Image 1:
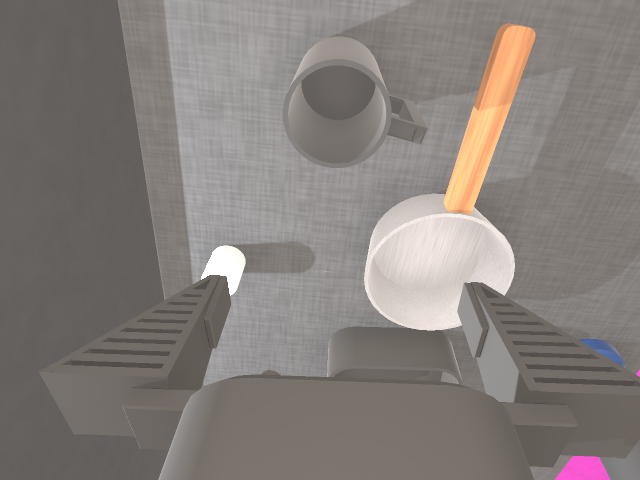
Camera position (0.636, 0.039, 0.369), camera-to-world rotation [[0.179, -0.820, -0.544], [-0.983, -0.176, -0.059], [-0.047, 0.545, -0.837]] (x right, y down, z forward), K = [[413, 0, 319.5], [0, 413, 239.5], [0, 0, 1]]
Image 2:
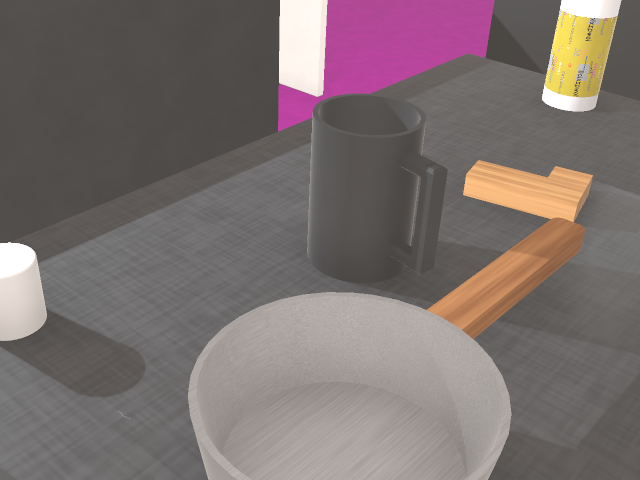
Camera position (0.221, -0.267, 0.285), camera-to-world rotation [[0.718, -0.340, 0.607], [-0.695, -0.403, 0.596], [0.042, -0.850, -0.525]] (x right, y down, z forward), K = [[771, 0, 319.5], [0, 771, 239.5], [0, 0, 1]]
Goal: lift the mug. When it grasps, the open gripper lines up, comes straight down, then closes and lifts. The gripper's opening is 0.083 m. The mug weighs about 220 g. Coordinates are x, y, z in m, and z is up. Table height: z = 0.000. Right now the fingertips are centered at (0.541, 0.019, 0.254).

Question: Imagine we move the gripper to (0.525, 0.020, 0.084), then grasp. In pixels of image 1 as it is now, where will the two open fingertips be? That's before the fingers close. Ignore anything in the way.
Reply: (279, 155) and (393, 157)

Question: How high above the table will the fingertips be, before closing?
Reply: 0.084 m

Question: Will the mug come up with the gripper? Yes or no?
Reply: No

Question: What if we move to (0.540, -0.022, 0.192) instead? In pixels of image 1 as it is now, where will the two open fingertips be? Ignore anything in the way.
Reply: (340, 225) and (509, 229)

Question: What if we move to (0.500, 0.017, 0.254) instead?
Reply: (226, 365) and (426, 372)
